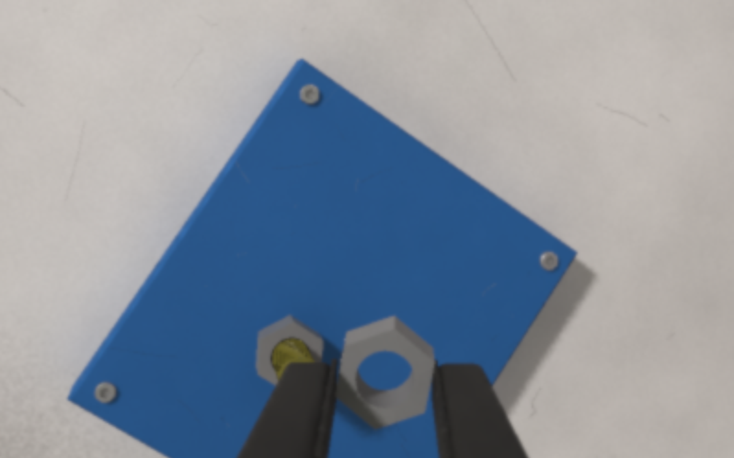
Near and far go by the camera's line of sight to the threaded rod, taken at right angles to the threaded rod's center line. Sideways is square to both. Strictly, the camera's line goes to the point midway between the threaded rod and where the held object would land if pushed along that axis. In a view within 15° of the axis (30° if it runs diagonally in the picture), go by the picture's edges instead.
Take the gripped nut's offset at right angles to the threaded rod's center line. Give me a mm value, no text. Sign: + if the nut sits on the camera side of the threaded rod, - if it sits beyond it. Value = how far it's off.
8.6
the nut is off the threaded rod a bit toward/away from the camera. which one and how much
toward, 8.6 mm
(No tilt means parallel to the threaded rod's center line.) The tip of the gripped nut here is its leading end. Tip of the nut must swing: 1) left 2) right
1
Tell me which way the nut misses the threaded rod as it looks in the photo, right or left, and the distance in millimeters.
Right, 13.4 millimeters
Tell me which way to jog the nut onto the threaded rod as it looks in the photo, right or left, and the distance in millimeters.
Left, 13.4 millimeters
